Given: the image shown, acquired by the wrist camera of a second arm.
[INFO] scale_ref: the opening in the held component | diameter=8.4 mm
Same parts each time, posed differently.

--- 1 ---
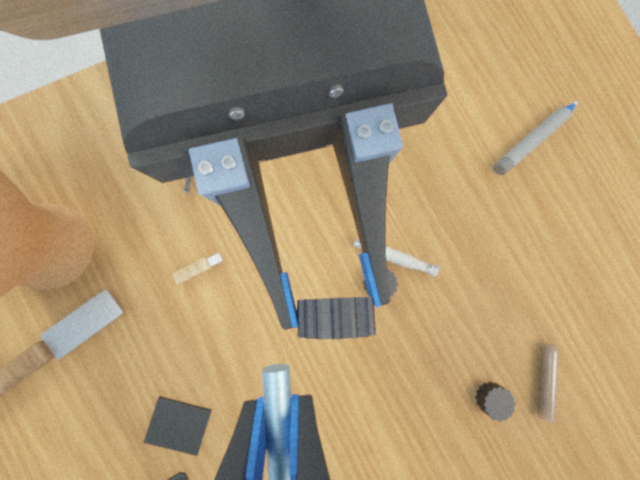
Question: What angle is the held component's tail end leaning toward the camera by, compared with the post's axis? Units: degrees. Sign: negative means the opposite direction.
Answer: -6.6
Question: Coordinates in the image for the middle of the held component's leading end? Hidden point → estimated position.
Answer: (336, 334)
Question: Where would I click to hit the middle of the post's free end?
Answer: (275, 368)
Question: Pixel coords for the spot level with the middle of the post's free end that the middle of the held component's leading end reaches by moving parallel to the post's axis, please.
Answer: (337, 340)
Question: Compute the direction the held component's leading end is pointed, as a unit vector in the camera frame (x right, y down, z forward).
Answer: [0.04, 0.97, -0.23]

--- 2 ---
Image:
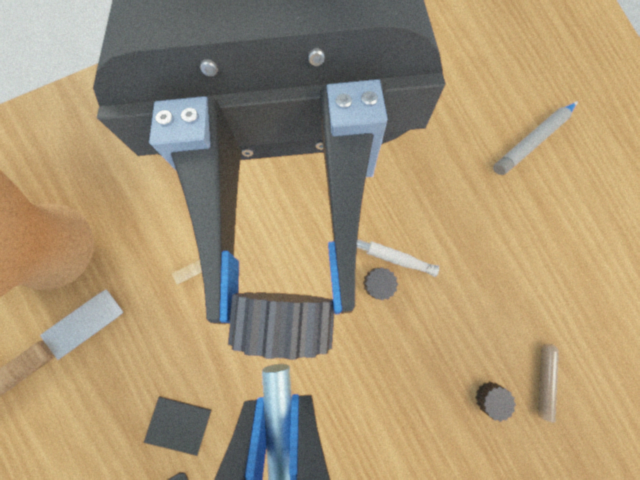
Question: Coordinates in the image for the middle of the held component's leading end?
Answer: (281, 343)
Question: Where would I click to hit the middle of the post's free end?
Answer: (275, 368)
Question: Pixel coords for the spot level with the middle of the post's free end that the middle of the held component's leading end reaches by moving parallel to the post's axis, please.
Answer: (282, 367)
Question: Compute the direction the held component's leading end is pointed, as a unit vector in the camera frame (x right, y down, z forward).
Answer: [-0.07, 0.99, -0.11]

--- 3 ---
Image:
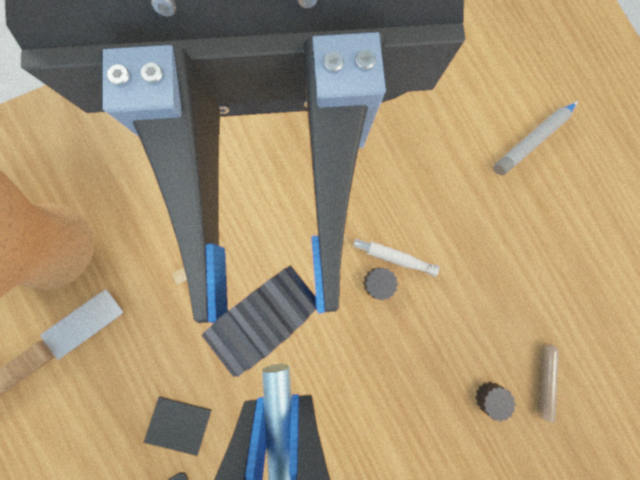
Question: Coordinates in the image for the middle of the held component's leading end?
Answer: (278, 336)
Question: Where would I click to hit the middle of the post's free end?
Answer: (275, 368)
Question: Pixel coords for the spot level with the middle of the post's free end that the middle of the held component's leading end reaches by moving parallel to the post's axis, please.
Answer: (281, 372)
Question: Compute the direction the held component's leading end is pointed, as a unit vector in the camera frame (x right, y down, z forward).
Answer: [0.63, 0.78, -0.05]

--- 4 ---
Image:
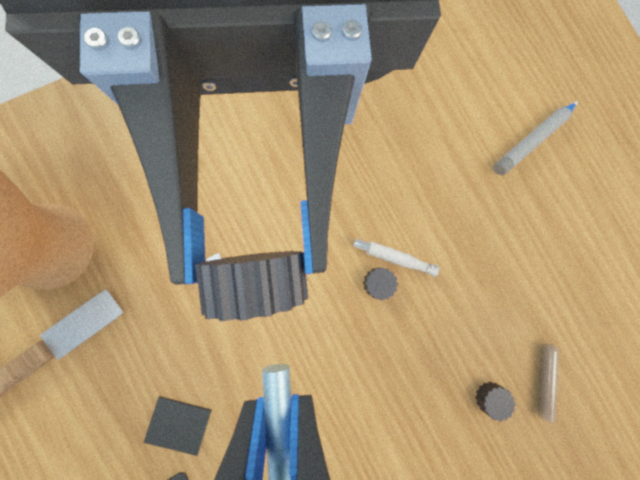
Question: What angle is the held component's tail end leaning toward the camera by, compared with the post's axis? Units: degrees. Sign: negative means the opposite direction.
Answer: 8.3
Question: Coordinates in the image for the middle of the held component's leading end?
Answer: (257, 303)
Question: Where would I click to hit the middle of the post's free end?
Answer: (275, 368)
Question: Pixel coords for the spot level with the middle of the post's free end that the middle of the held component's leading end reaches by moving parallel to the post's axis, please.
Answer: (260, 371)
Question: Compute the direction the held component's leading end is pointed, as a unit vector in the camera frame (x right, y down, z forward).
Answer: [0.10, 0.99, 0.04]

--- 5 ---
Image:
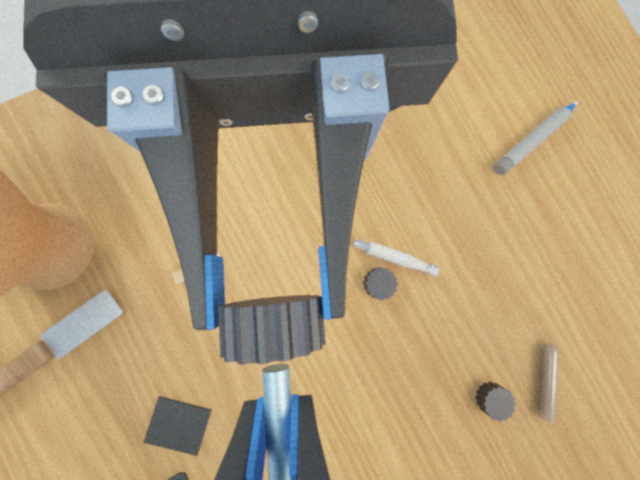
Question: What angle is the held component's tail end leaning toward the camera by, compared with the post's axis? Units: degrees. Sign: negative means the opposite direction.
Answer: -0.2
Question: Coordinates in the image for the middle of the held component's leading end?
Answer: (274, 347)
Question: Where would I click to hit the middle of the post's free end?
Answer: (275, 368)
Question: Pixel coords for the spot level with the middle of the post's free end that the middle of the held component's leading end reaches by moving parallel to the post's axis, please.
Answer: (275, 368)
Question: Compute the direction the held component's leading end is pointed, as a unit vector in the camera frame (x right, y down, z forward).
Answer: [0.08, 0.99, -0.11]

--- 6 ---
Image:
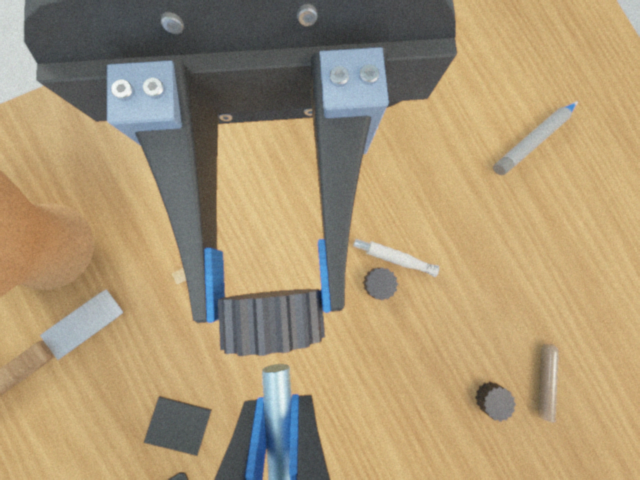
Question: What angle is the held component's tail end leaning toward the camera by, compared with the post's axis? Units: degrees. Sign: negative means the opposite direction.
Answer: 0.0
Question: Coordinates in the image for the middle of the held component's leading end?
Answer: (274, 340)
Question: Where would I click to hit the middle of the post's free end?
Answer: (275, 368)
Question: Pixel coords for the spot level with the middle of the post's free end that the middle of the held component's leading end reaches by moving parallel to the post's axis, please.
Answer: (275, 368)
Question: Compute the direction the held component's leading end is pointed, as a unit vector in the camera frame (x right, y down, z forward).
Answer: [0.08, 0.99, -0.11]

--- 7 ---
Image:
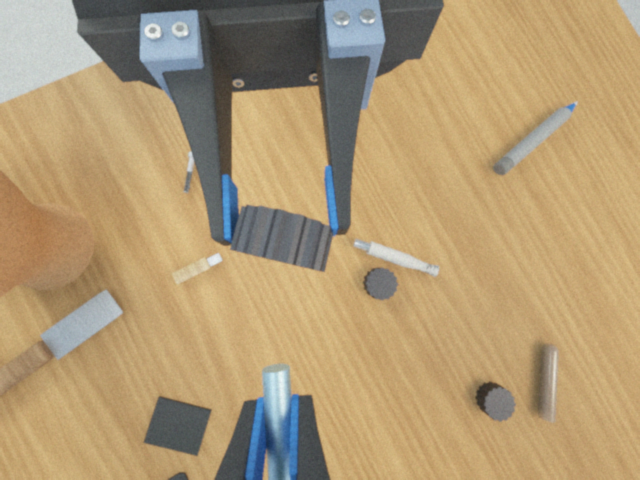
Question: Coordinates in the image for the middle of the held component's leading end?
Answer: (278, 261)
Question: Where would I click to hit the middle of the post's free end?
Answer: (275, 368)
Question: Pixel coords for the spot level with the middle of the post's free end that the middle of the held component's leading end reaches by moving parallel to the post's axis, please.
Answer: (284, 363)
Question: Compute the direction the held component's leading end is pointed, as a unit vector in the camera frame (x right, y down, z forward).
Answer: [-0.23, 0.97, -0.11]

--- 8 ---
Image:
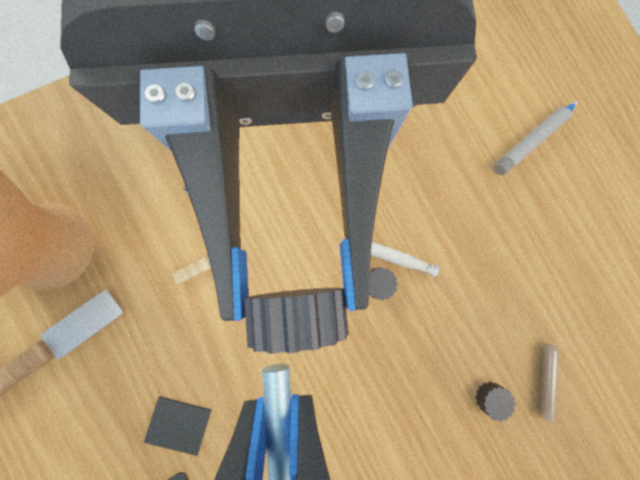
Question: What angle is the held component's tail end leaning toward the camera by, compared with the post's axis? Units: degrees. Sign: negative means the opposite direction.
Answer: 0.1
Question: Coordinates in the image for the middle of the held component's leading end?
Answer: (298, 338)
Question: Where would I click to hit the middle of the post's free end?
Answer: (275, 368)
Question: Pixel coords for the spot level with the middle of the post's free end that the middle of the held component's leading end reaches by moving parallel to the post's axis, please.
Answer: (300, 364)
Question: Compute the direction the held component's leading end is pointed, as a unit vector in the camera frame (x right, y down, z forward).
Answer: [0.09, 0.99, -0.11]
